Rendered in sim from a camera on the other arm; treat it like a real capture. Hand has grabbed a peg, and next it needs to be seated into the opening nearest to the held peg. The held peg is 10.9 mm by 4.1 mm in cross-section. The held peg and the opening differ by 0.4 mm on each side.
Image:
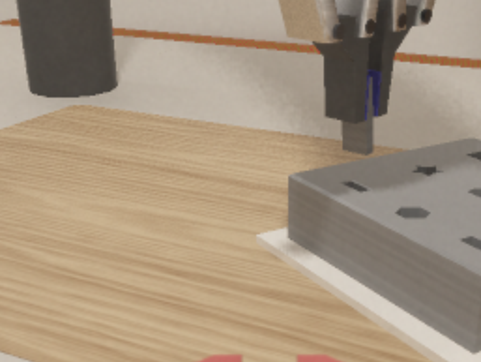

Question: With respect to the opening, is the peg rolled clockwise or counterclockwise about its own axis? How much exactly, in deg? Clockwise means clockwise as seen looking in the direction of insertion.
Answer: Unclear from this view: somewhere between 2° counterclockwise and 31° counterclockwise. A closer look or another angle would help.
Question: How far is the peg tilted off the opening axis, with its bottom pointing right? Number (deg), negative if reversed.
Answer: 5
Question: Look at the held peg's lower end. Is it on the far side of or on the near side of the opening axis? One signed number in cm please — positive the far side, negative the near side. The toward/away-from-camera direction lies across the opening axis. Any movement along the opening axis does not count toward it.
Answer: 0.02
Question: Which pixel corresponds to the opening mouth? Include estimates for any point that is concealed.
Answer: (356, 185)
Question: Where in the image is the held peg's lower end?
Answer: (358, 151)
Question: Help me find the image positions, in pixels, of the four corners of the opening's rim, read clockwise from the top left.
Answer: (341, 182), (352, 180), (371, 189), (360, 191)
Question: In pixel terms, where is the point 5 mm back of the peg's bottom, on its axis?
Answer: (357, 137)
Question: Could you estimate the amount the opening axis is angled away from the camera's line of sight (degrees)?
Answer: 71°
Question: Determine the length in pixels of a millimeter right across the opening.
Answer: 2.7
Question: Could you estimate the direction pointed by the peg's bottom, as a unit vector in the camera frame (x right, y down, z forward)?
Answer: [0.09, 0.84, 0.54]
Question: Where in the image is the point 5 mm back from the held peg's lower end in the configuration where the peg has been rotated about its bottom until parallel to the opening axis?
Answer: (358, 137)
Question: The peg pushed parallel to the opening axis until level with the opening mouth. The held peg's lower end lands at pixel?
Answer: (356, 185)
